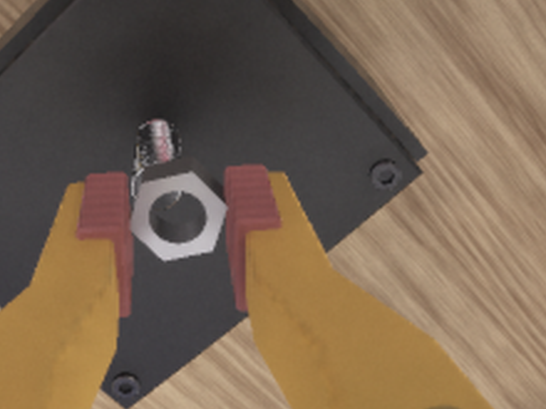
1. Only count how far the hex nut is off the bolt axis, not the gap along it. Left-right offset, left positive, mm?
-3.4 mm
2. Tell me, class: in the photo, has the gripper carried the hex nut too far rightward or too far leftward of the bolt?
It has carried it too far rightward.
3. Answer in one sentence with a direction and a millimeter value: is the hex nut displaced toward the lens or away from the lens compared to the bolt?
It is displaced 0.7 mm away from the lens.
